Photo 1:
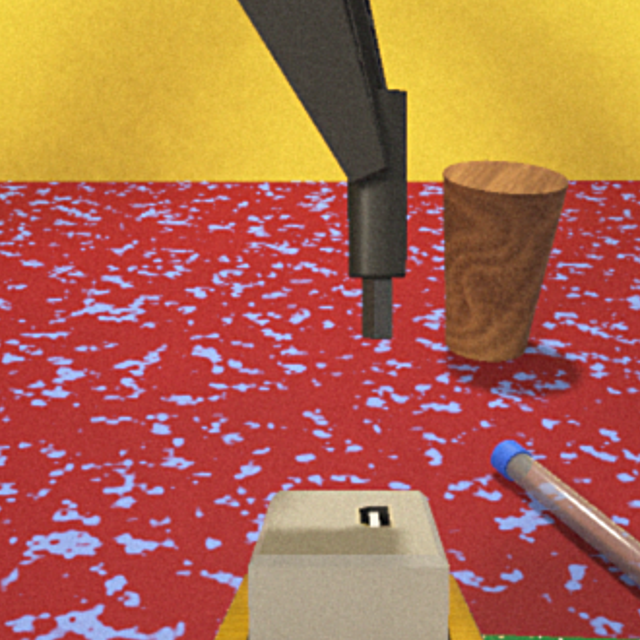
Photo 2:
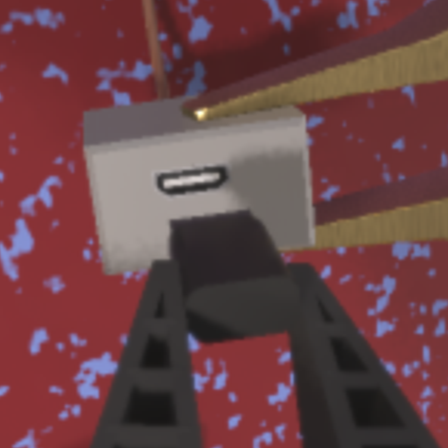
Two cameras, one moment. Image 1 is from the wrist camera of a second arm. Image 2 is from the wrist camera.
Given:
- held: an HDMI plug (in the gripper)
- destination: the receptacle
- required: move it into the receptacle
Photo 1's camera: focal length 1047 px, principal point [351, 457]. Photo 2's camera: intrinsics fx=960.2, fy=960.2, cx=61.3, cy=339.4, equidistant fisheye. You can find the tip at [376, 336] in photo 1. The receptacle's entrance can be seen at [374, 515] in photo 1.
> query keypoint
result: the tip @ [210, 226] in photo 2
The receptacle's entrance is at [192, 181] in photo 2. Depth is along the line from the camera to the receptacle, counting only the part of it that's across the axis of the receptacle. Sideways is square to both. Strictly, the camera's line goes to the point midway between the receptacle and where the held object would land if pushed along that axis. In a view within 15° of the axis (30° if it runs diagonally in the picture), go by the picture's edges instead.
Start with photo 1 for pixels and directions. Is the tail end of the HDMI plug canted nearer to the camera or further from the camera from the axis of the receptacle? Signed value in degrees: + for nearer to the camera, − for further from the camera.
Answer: 0
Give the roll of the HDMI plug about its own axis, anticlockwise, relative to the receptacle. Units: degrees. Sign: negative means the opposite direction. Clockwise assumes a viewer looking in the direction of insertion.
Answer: 0
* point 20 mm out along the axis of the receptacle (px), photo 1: [375, 391]
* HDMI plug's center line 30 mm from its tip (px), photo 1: [376, 135]
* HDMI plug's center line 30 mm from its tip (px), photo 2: [237, 294]
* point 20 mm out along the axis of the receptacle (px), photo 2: [204, 211]
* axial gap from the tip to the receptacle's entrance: 29 mm
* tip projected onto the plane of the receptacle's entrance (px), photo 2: [192, 180]
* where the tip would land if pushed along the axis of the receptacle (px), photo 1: [375, 515]
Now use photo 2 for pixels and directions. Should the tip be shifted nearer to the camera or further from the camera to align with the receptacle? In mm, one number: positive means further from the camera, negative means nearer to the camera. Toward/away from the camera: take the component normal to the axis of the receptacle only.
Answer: 0
